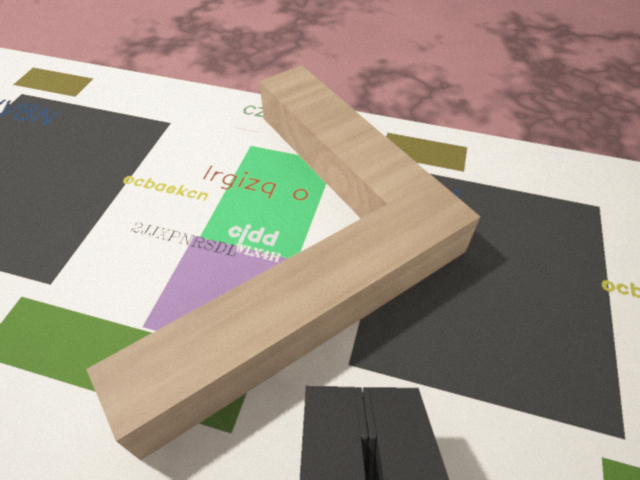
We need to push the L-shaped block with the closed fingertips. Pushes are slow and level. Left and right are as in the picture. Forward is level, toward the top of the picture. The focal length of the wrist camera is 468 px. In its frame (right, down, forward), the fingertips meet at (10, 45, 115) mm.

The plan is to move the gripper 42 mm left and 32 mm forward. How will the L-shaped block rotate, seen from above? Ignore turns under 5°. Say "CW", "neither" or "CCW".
CW

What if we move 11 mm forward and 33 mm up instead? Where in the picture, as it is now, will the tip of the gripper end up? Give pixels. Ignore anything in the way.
(371, 319)
